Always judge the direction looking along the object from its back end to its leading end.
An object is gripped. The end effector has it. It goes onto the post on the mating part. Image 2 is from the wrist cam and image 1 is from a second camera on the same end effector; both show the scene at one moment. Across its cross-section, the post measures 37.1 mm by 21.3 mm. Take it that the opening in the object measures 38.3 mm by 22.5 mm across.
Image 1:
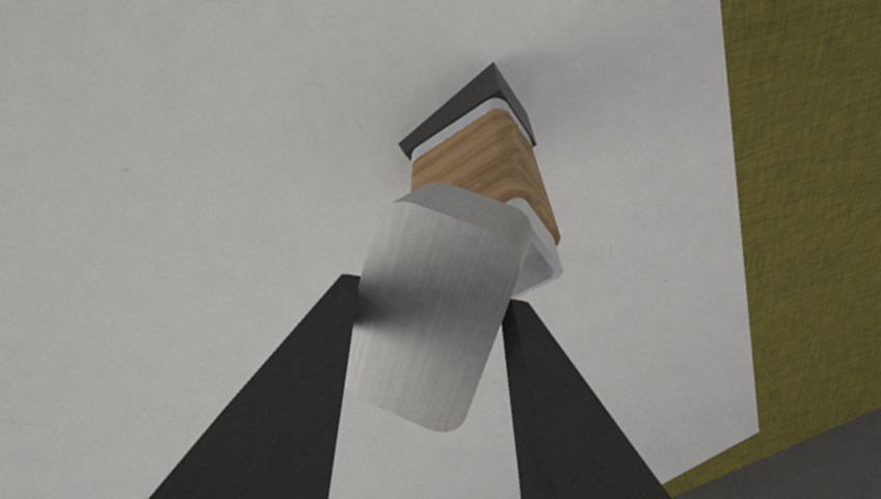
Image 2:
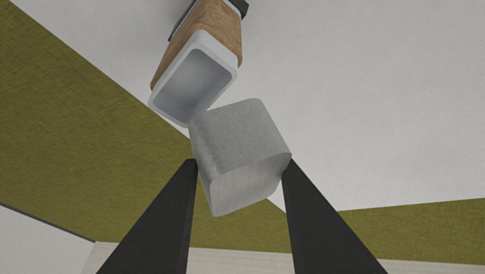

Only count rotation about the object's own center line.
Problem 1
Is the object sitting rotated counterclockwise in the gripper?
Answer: no
